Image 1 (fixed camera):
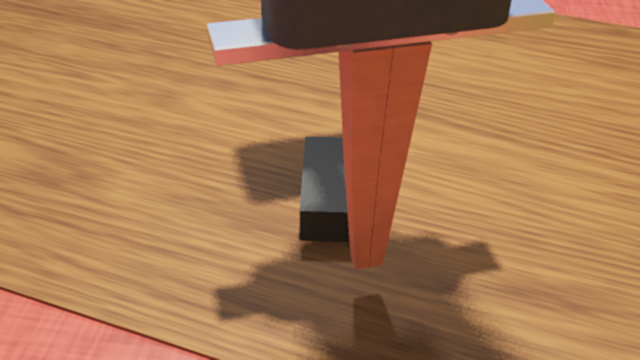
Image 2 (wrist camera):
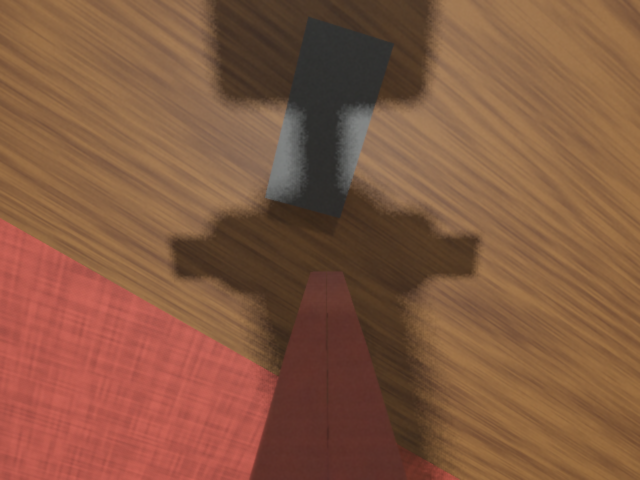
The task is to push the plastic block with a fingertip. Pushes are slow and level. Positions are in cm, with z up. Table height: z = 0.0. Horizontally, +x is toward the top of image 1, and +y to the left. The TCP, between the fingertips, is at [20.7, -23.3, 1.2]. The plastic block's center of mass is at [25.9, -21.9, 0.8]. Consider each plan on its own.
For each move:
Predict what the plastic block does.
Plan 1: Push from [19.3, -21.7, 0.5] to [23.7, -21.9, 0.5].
It slides along with almost no turn.
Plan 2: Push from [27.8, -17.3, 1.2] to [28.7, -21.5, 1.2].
It slides, and turns clockwise by about 20° (seen from above).
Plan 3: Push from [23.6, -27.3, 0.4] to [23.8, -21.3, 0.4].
It slides, and turns clockwise by about 40° (seen from above).
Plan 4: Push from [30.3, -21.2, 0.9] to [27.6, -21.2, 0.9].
It slides, and turns counterclockwise by about 10° (seen from above).
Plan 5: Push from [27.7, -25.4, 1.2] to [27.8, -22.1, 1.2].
It slides, and turns counterclockwise by about 25° (seen from above).
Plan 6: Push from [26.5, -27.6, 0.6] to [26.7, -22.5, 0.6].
It slides, and turns counterclockwise by about 20° (seen from above).
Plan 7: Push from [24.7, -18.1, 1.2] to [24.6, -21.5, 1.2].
It slides, and turns counterclockwise by about 25° (seen from above).
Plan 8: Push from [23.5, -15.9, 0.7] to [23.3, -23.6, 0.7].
It slides, and turns counterclockwise by about 50° (seen from above).
